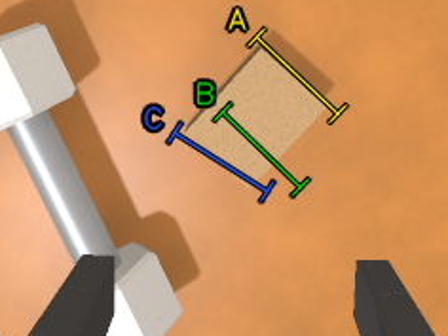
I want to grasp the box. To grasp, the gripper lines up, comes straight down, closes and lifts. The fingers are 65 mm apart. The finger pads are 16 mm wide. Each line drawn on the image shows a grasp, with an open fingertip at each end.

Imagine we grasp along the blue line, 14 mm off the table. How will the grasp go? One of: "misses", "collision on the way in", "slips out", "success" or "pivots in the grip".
success
